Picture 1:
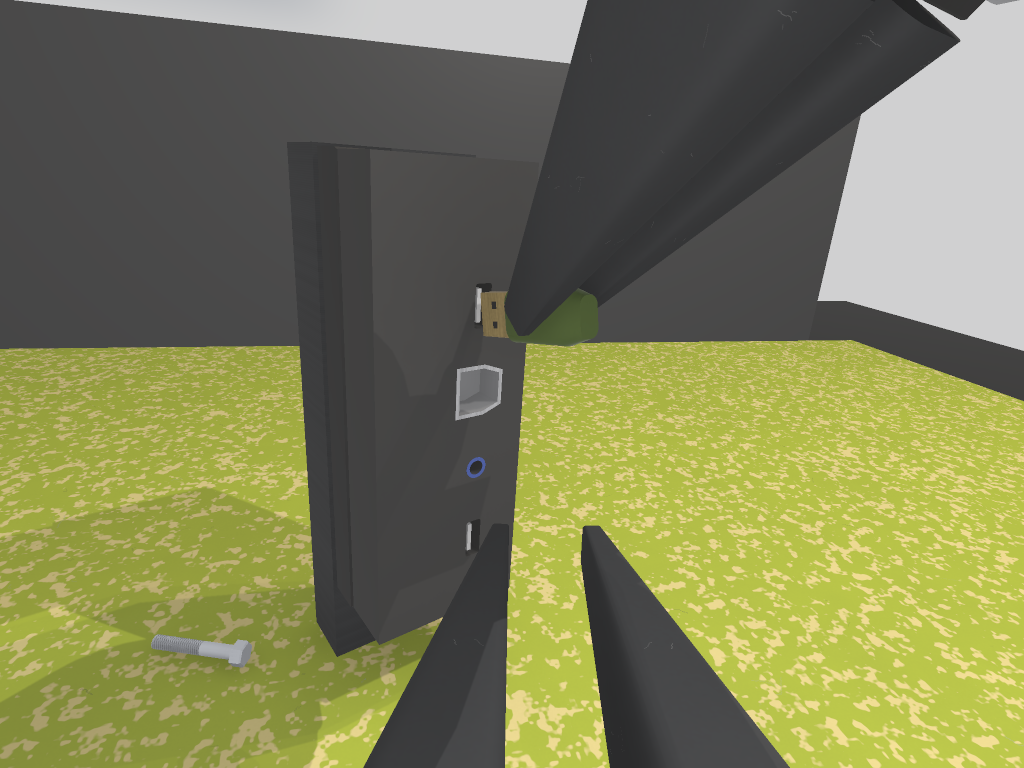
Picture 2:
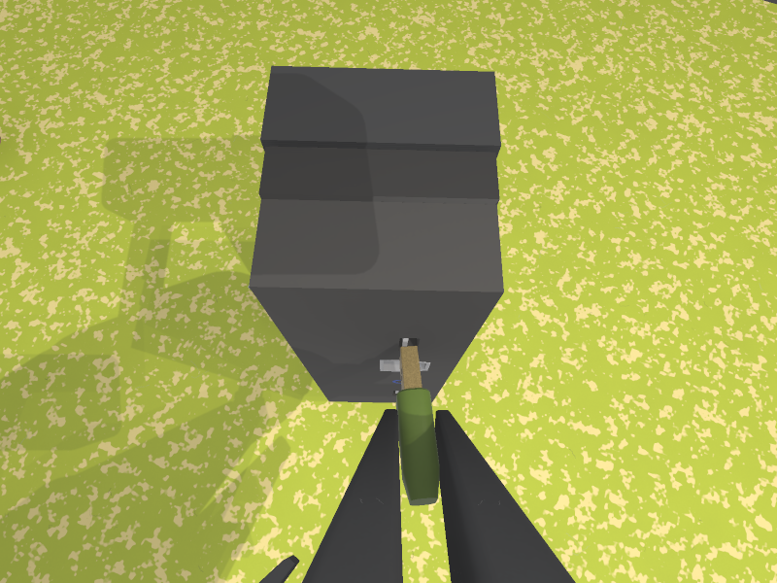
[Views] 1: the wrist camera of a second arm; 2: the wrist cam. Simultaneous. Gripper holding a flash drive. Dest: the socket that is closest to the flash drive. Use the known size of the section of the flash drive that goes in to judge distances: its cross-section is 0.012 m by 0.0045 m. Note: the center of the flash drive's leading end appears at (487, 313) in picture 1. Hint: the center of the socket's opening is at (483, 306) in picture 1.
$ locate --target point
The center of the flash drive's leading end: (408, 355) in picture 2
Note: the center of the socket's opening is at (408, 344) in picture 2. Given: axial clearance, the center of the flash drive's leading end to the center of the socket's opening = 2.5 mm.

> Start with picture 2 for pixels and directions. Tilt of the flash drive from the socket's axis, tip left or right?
Left
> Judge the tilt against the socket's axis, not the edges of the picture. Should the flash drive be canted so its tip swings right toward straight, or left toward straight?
Right
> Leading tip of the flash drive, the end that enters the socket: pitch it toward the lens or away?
Toward the lens
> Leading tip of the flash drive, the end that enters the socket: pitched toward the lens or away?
Away
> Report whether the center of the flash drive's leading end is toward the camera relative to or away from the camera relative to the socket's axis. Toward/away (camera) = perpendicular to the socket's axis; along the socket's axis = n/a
Away
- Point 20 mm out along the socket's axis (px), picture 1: (526, 322)
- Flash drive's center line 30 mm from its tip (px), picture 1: (566, 316)
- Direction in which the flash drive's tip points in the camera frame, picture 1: [-0.66, -0.11, 0.74]
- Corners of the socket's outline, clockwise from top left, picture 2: (399, 338), (420, 338), (416, 351), (398, 350)
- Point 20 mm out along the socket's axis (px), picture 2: (408, 420)
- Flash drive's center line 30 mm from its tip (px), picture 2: (420, 469)
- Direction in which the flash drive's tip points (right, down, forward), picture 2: [-0.08, -0.85, 0.53]
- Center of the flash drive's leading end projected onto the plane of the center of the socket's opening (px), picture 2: (408, 346)
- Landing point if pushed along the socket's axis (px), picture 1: (482, 311)
